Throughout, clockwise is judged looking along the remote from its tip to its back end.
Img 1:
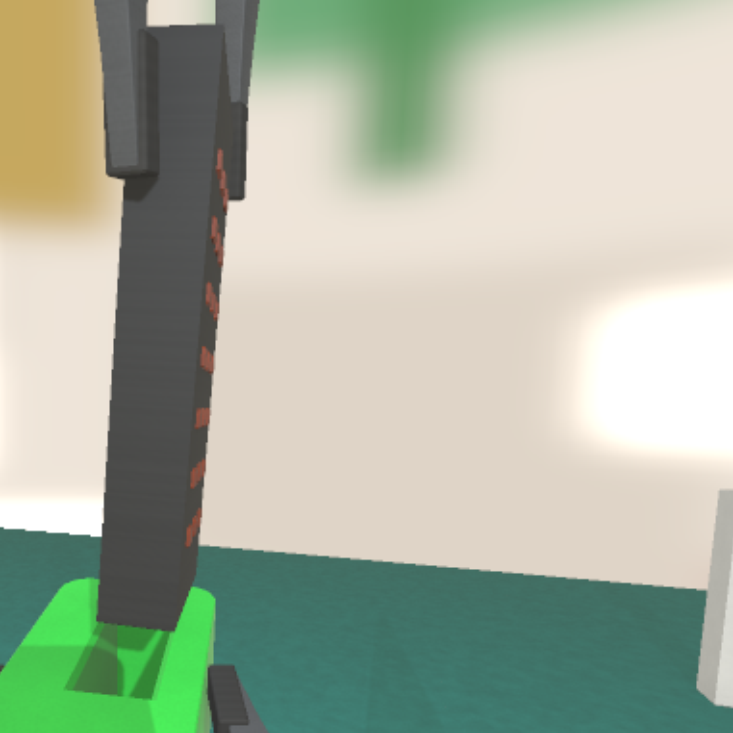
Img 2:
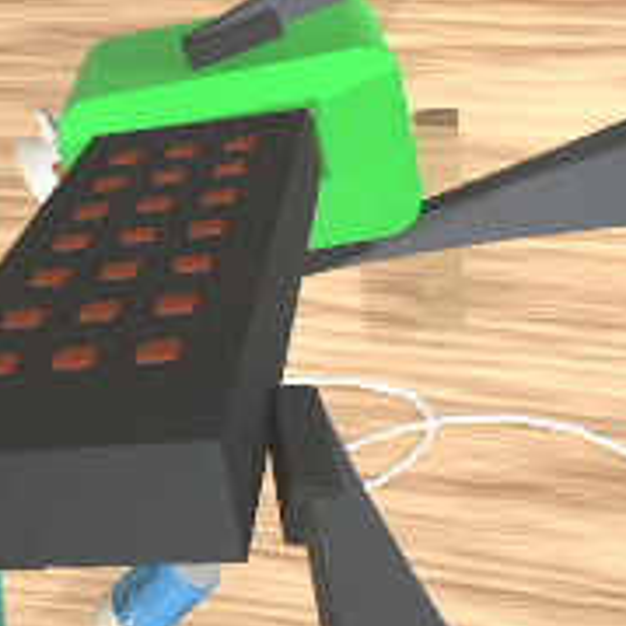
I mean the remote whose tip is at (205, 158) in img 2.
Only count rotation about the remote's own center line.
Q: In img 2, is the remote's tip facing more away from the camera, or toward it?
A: Away
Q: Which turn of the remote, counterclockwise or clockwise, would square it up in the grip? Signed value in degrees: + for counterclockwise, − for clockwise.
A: 13.7
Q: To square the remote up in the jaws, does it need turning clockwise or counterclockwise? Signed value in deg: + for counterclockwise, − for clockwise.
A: 13.7
